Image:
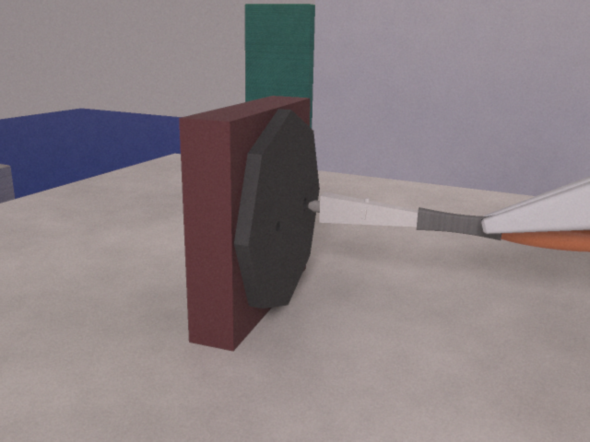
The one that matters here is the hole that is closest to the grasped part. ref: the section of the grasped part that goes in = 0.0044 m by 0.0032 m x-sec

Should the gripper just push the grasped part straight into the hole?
Yes. It's lined up and straight, so push it straight in.

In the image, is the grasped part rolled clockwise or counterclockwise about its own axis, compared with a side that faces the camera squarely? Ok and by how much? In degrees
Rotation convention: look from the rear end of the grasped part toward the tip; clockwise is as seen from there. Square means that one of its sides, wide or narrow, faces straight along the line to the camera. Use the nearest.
Unclear from this view: somewhere between 9° counterclockwise and 48° counterclockwise. A closer look or another angle would help.

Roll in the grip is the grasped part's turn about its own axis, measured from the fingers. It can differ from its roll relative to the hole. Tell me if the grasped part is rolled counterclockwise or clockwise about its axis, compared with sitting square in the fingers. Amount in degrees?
Unclear from this view: somewhere between 9° clockwise and 30° counterclockwise. A closer look or another angle would help.

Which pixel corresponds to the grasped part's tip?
x=309, y=205

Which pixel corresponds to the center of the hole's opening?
x=304, y=204

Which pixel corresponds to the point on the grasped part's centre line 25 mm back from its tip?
x=376, y=213

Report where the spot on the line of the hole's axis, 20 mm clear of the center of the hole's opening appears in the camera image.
x=357, y=210

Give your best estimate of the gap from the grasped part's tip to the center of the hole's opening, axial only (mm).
2

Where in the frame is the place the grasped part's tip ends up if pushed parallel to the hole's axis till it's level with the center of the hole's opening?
x=304, y=204

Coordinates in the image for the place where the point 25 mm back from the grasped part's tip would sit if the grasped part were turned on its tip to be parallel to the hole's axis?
x=376, y=213

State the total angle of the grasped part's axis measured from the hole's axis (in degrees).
0
